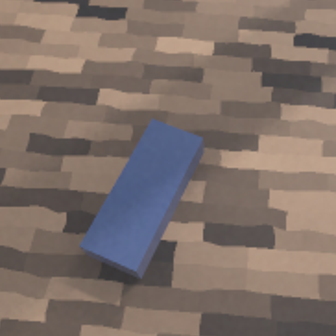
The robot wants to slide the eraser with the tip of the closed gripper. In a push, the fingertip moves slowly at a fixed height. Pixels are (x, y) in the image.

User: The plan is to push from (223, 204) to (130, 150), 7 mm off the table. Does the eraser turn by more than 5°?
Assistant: Yes
